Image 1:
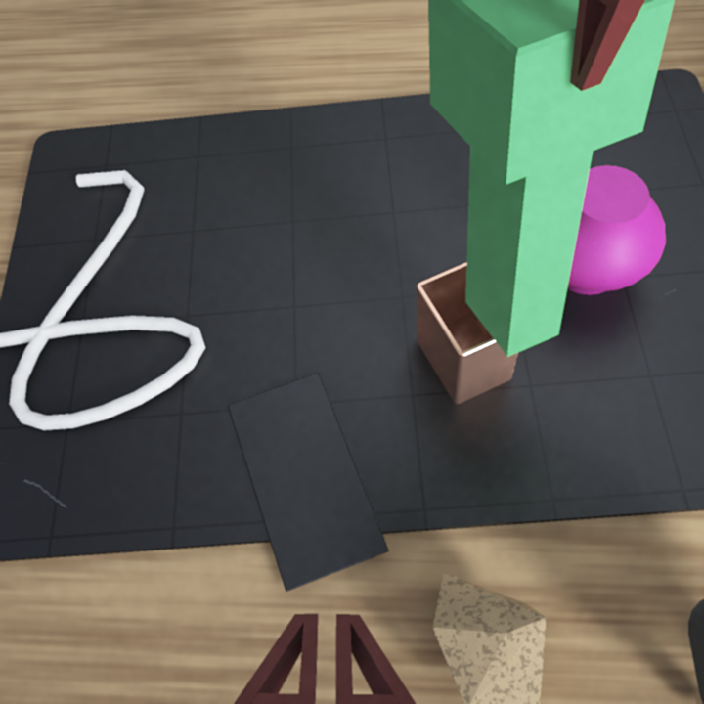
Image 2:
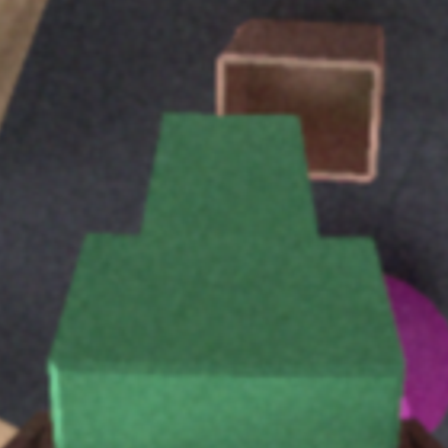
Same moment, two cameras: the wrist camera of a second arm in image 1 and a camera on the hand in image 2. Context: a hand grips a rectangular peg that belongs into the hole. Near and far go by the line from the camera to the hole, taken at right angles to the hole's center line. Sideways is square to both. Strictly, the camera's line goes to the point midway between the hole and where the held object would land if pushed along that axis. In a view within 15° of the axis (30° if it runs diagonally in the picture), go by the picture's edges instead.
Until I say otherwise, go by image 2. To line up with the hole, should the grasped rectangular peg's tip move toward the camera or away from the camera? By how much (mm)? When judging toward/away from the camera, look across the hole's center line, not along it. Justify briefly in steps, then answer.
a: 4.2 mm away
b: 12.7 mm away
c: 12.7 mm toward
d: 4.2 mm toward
Image 2: tip at [230, 159], hole at [297, 119]
Image 1: tip at [510, 317], hole at [469, 304]
Let g be the gap along the axis, d the offset away from image 2's camera, and s the offset to the right in image 2
s ≈ -9.6 mm
In image 2 it looks 12.5 mm out along the axis: 0.29 g + 0.95 d + 0.07 s = 12.5
In image 1 it looks -3.0 mm out along the axis: 0.54 g + 0.21 d + 0.81 s = -3.0
Solving: g = 3.9 mm, d = 12.7 mm
Answer: c
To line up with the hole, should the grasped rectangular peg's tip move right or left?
right
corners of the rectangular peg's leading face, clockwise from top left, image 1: [465, 301], [514, 281], [558, 334], [507, 356]
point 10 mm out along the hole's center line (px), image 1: [471, 289]
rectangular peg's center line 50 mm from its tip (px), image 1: [522, 208]
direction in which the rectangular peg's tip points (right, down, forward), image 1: [0.10, 0.62, 0.78]
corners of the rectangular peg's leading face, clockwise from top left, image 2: [164, 113], [298, 116], [295, 203], [164, 201]
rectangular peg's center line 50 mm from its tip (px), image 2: [228, 264]
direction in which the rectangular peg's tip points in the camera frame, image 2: [-0.02, -0.25, 0.97]
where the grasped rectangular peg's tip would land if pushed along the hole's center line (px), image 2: [233, 153]
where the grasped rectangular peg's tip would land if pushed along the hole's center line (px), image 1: [509, 323]
